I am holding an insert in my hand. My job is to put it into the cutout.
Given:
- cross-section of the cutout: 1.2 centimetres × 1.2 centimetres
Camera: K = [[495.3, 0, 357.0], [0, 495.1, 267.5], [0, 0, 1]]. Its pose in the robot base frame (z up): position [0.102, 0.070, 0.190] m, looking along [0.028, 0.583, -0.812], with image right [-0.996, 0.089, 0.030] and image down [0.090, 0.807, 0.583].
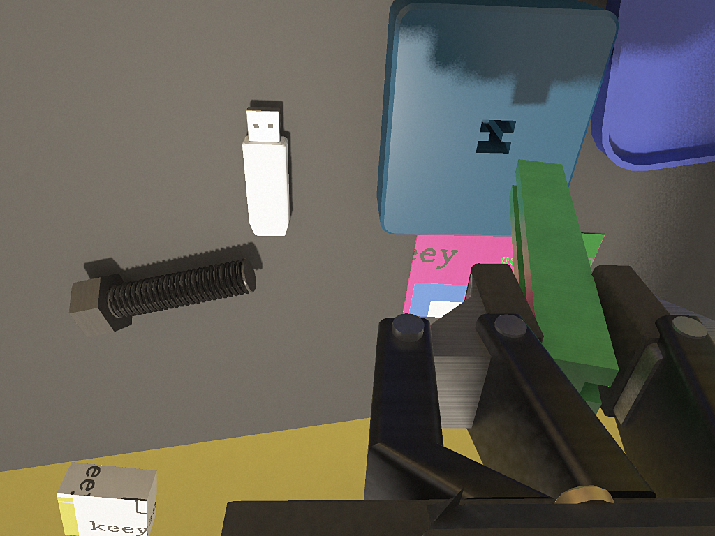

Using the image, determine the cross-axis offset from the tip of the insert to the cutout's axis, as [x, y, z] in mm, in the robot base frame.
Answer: [-1.5, 5.3, 0.0]
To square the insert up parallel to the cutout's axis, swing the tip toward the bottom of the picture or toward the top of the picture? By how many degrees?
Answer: 0 deg
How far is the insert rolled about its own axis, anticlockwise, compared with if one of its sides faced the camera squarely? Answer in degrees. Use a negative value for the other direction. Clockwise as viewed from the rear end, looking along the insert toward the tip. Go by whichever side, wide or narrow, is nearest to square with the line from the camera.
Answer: -21
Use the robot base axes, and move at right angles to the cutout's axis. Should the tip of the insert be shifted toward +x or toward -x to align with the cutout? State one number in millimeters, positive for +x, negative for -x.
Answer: -2
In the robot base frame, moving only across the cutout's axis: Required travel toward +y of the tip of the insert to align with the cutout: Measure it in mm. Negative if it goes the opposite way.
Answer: +5
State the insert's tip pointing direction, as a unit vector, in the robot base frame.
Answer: [-0.24, 0.02, -0.97]
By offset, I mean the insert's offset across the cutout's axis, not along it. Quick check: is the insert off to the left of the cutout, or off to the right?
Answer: It's off to the left.
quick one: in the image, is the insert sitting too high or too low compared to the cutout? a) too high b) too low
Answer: a
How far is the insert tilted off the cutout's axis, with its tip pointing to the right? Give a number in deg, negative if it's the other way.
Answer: +14
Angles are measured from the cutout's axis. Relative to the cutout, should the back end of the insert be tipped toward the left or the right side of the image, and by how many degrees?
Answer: Toward the right side, 14 degrees
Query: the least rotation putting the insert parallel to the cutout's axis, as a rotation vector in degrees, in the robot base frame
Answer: [-1, -14, 0]
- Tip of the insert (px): (534, 181)
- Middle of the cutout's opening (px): (495, 136)
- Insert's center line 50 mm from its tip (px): (552, 294)
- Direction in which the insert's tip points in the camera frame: [0.21, -0.57, 0.79]
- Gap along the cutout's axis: 46 mm
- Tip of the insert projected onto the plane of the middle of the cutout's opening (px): (492, 122)
